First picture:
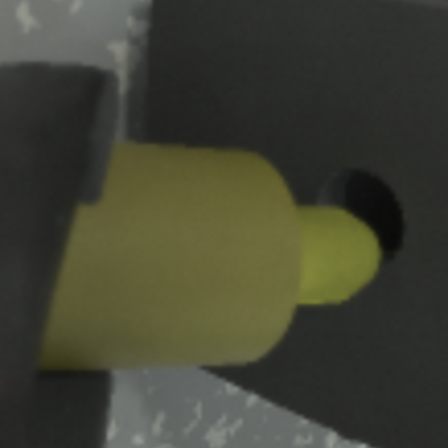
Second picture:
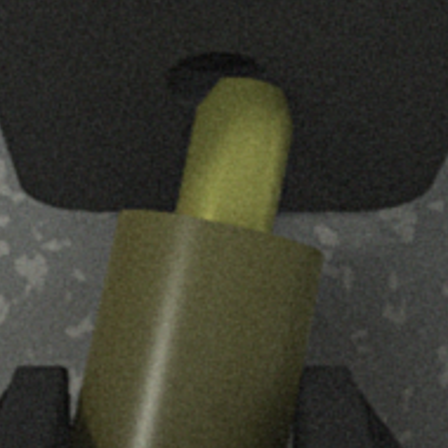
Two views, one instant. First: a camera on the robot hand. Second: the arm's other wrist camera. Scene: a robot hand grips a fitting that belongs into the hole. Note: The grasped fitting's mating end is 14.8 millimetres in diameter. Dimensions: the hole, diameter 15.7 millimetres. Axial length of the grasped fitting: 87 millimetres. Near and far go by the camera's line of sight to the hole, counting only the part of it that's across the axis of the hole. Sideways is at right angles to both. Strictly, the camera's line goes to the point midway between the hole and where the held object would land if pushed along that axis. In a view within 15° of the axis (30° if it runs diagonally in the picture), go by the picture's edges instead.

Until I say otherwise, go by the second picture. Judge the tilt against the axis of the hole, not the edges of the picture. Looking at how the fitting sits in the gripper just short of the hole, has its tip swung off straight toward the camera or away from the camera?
Its tip has swung 17° toward the camera.
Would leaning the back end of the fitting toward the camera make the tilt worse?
No
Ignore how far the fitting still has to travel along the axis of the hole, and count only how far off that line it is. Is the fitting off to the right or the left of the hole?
It's off to the right.
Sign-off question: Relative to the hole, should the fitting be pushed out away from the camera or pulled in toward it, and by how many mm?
Out away from the camera, 1.2 mm
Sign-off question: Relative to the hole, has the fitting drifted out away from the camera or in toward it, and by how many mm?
In toward the camera, 1.2 mm
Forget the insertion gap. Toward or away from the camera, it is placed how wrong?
Too much toward the camera
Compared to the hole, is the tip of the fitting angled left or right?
Right.
